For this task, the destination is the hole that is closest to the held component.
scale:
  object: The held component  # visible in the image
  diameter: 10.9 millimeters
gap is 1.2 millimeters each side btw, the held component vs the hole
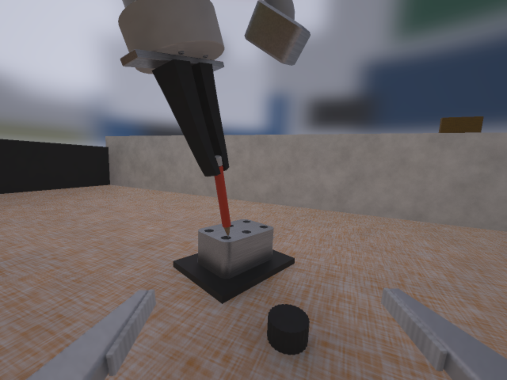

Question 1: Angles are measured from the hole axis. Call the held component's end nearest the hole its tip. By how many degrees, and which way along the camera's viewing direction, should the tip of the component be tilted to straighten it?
16° toward the camera
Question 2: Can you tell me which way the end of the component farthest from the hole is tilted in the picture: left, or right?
Left
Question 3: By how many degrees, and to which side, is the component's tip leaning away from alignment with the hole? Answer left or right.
9 degrees, right
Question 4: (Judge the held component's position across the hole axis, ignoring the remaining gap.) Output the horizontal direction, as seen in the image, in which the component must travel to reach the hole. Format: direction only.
left
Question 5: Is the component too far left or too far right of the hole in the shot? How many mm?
Right, 3 mm
